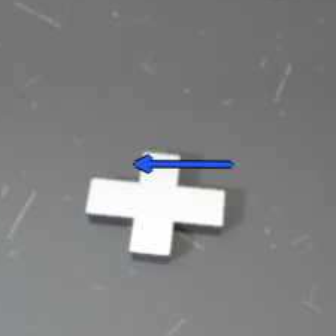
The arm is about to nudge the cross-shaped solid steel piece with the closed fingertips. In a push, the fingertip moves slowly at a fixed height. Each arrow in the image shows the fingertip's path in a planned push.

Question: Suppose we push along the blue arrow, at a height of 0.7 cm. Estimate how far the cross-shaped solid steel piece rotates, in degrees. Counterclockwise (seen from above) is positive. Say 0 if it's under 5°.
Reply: 40
